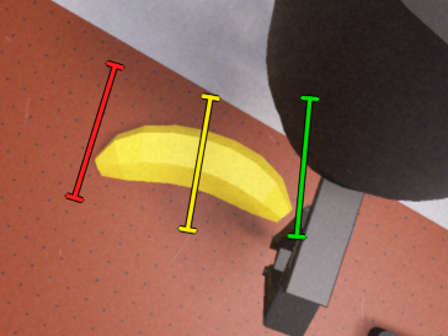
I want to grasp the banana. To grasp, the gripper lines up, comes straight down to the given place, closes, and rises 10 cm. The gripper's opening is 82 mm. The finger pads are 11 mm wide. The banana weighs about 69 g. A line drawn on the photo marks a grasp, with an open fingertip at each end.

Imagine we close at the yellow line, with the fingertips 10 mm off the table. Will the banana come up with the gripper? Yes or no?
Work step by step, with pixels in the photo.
Open fingertips: (187, 229) and (210, 97)
Way in: clear.
The fingers overlap it by 21 mm from their tips.
Width at the pads: 35 mm
Once gripped, the pads press on it about 5° from head-on.
Weight: about 69 g
Center of mass: (196, 165), 4 mm horizontally from the middle of where it's gripped
The pads can hold that.
Answer: Yes
